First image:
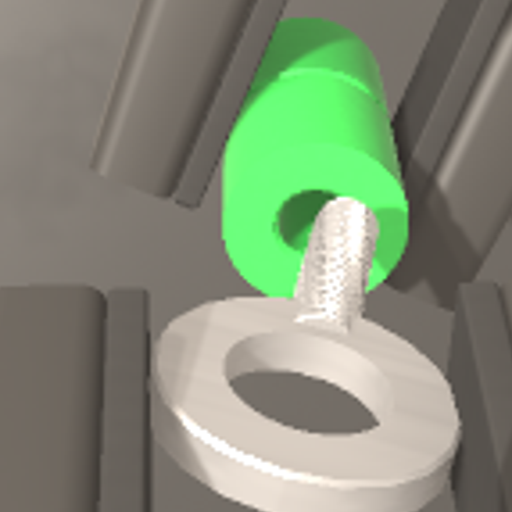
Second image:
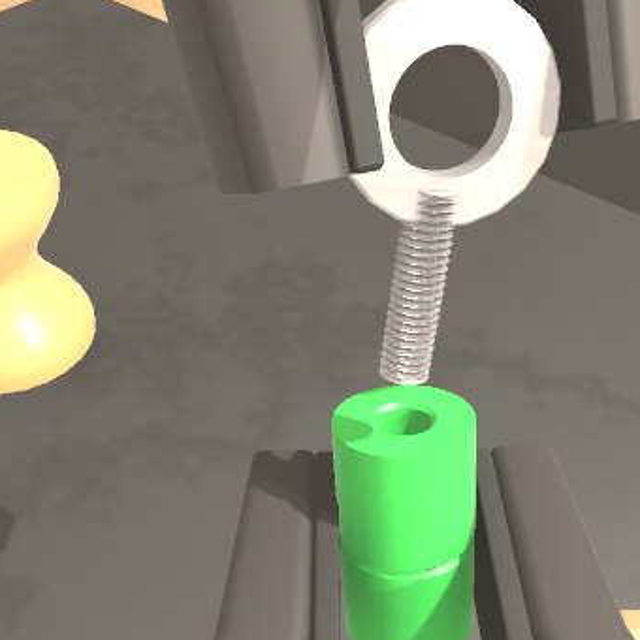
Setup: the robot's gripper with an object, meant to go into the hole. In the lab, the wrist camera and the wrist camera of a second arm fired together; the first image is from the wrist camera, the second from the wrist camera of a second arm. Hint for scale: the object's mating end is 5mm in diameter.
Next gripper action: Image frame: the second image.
Tilt the object's back end 10° to the left and 2° nearer to the camera, pivoting on its leading end. Move the object 5 mm further from the camera. Then slide it straight in.
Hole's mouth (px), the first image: [316, 226]
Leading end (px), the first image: [347, 225]
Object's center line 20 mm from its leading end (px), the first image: [313, 360]
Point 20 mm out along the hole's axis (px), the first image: [328, 363]
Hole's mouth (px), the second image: [403, 418]
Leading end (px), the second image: [403, 374]
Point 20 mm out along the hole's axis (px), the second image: [398, 235]
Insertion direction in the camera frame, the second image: [0.04, 0.90, 0.43]
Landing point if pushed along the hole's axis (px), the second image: [405, 441]
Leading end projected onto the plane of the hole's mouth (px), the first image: [341, 180]

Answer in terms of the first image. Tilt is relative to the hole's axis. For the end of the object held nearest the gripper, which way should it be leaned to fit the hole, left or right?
right
